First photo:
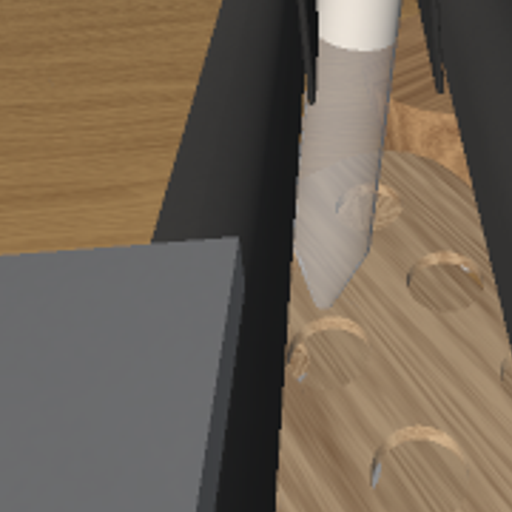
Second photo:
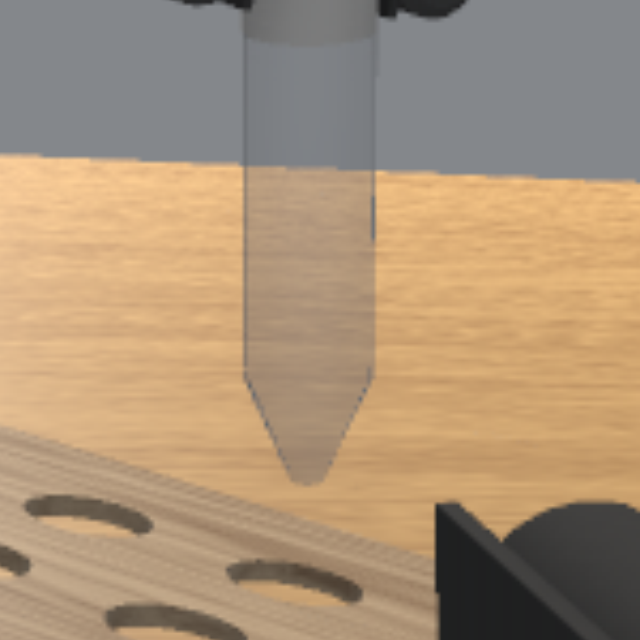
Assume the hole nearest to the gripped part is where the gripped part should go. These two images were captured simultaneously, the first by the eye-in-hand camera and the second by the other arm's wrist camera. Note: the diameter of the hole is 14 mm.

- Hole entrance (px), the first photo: (329,351)
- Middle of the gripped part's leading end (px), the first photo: (323,301)
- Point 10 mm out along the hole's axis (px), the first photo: (323,301)
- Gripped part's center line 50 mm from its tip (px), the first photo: (356,17)
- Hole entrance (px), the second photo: (294,582)
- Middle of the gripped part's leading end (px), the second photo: (306,479)
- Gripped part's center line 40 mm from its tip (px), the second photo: (309,108)
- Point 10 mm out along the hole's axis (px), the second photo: (310,491)
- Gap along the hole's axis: 11 mm
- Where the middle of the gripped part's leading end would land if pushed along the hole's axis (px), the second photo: (289,579)
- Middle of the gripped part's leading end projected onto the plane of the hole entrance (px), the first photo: (329,356)

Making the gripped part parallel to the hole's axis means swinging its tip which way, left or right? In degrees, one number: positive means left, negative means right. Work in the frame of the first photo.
-11.0

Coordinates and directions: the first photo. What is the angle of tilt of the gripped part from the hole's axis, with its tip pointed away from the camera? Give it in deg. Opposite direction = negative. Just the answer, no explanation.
-0.2

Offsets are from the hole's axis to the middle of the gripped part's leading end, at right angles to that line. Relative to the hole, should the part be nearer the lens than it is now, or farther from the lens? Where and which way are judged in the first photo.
Farther

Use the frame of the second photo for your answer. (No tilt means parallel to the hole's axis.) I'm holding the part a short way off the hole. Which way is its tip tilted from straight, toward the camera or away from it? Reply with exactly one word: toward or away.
away

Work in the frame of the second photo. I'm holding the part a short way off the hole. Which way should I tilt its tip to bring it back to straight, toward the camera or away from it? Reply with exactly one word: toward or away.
toward
